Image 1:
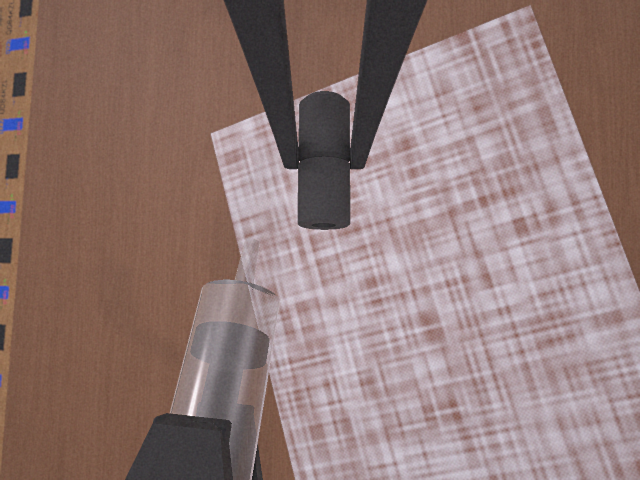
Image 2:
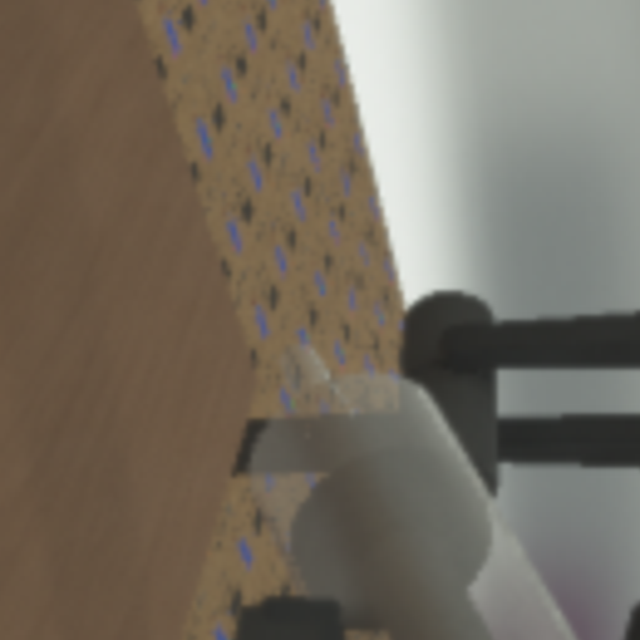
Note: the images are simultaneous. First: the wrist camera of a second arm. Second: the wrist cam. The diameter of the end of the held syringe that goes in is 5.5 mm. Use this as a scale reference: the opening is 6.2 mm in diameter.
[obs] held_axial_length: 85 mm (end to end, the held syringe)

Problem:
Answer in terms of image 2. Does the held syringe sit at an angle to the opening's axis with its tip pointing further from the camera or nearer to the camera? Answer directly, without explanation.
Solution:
further
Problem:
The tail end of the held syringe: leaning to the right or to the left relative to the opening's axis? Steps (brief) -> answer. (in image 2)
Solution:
Tip at (297, 359)
30 mm back along its center line: (385, 530)
If it were straight, that would be at (269, 555)
The difference has a component of 113.9 px to the right
At about 9.96 px/mm, that's 113.9 / 9.96 = 11.4 mm
Its tail end leans asin(11.4 / 30) = 22° that way, so its tip points to the left
=> right
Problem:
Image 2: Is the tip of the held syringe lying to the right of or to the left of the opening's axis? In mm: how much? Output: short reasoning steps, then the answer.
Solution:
Tip at (297, 359), opening at (445, 489)
Gap along the axis ≈ 1.5 mm
Pushed straight in, it lands at (298, 350)
Its miss has a component of 157.4 px to the left
Scale that way ≈ 8.23 px/mm
Offset = 157.4 / 8.23 = 19.1 mm
=> 19.1 mm left
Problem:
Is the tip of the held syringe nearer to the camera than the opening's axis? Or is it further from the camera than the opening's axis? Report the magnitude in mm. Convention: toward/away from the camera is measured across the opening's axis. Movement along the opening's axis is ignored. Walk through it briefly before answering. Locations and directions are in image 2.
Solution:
Image 2: tip at (297, 359), opening at (445, 489)
Image 1: tip at (252, 242), opening at (323, 225)
Let g be the gap along the axis, d the offset away from image 2's camera, and s the offset to the right in image 2
s ≈ -19.1 mm
In image 2 it looks -14.5 mm out along the axis: 0.72 g + 0.69 d + 0.05 s = -14.5
In image 1 it looks -21.0 mm across the axis (right is positive): 1.0 d - 0.02 s = -21.0
Solving: g = 1.7 mm, d = -21.4 mm
=> 21.4 mm nearer
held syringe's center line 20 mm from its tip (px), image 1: (239, 305)
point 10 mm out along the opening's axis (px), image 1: (323, 264)
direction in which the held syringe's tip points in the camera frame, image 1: [0.10, -0.85, 0.52]
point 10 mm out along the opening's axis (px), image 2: (443, 548)
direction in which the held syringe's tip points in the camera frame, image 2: [-0.27, -0.60, 0.75]
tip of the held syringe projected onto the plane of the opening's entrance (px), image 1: (252, 237)
